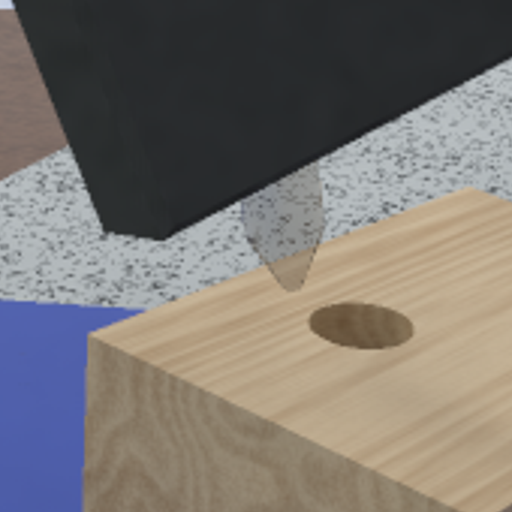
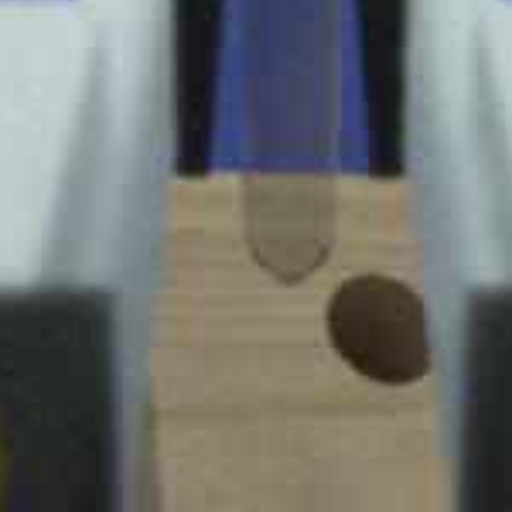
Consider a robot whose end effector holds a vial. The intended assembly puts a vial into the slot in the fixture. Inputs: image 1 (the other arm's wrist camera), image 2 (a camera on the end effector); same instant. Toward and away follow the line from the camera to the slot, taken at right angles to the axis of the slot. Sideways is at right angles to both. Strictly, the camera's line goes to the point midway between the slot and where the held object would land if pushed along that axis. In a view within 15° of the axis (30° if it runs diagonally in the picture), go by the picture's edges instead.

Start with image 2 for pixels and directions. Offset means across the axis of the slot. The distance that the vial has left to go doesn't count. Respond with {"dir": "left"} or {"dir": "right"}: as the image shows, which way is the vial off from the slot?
{"dir": "left"}

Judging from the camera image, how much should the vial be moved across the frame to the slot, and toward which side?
10.9 mm toward the right

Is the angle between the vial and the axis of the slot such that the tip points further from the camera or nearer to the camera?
Further

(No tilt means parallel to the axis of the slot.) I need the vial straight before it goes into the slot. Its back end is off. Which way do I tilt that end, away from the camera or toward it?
Away from the camera.

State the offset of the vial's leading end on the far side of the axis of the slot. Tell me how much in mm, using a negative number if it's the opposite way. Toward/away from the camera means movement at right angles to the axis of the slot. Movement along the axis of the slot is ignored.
-7.1

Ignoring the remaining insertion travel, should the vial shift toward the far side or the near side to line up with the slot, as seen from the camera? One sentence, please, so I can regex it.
It should shift toward the far side.

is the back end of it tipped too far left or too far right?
left
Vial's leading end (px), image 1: (292, 286)
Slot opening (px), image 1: (361, 325)
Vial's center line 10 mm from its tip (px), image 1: (282, 213)
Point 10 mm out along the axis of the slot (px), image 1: (369, 249)
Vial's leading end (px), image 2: (289, 277)
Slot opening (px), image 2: (383, 327)
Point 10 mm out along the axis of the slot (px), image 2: (412, 274)
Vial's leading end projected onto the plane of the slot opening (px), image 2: (267, 324)
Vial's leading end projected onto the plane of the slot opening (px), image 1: (286, 355)

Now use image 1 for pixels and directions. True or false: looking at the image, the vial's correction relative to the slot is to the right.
True

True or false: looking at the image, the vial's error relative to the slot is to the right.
False

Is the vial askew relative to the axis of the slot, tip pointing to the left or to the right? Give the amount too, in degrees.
9 degrees right

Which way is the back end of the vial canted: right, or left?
It's canted left.
